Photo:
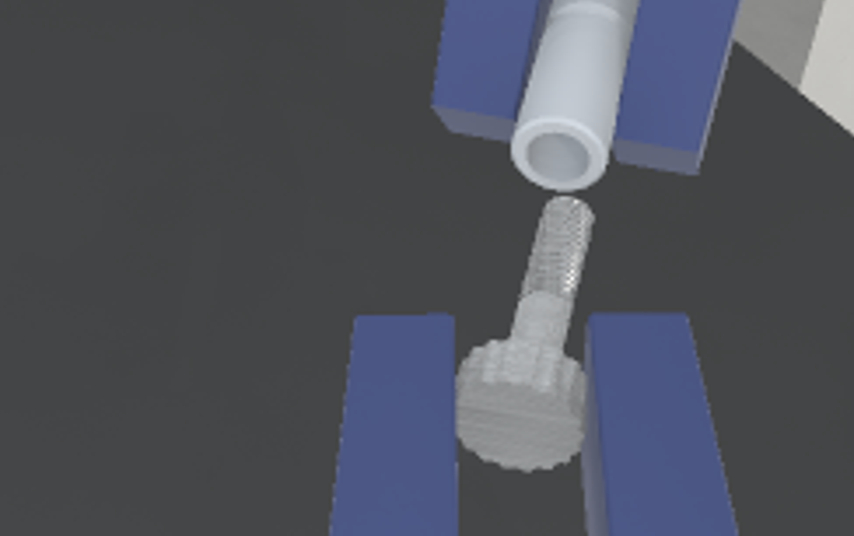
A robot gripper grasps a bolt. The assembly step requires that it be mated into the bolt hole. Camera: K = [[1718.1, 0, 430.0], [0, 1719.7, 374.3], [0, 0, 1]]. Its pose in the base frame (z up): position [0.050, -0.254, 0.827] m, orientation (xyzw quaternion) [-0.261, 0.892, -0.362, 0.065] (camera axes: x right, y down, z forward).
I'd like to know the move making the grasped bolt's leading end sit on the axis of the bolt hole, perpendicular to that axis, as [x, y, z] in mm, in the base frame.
[1.8, 0.9, 4.6]
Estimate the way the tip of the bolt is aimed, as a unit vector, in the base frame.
[0.32, -0.95, 0.05]
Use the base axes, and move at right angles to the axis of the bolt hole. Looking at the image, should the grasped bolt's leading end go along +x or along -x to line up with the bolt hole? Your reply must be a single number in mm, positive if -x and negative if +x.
-1.8
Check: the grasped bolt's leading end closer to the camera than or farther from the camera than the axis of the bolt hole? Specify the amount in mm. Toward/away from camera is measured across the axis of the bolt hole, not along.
4.5 mm farther
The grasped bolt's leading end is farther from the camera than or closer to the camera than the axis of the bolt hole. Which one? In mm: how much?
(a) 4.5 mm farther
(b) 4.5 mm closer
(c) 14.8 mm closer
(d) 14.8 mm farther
a
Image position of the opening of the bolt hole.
[557, 157]
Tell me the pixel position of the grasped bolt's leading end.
[568, 214]
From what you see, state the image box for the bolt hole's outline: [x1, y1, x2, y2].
[526, 132, 589, 181]
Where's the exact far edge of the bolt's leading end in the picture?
[563, 231]
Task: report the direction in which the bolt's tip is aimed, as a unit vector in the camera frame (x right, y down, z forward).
[0.22, -0.74, 0.64]
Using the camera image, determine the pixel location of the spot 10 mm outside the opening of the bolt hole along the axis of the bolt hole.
[539, 229]
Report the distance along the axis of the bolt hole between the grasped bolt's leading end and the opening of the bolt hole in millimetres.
2.6 mm
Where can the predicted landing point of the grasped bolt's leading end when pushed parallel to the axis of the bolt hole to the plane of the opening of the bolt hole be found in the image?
[572, 196]
